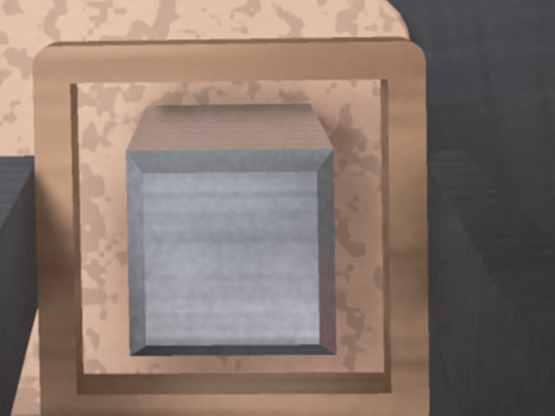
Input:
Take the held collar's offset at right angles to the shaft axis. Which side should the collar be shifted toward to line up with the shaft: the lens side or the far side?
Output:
the far side
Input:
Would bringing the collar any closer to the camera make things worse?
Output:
Yes
